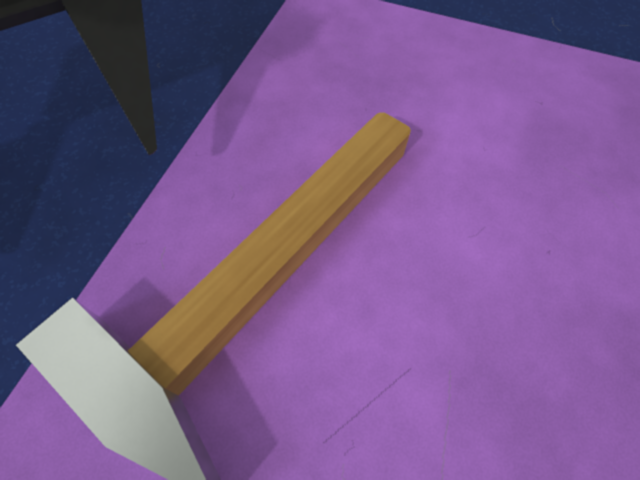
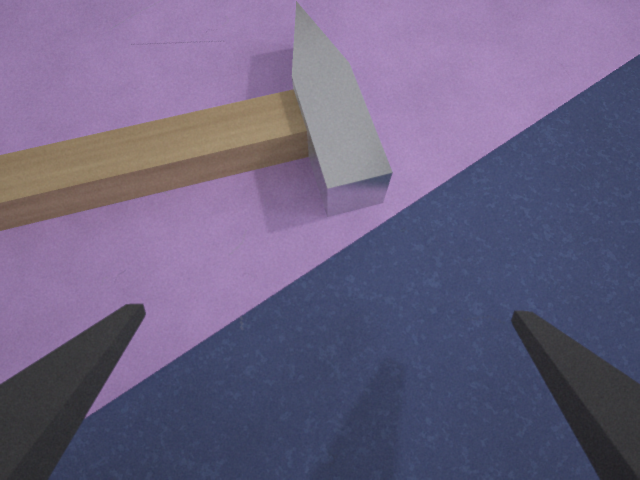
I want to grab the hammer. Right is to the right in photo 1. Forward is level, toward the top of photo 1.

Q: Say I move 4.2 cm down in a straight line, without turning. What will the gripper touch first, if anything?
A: The table
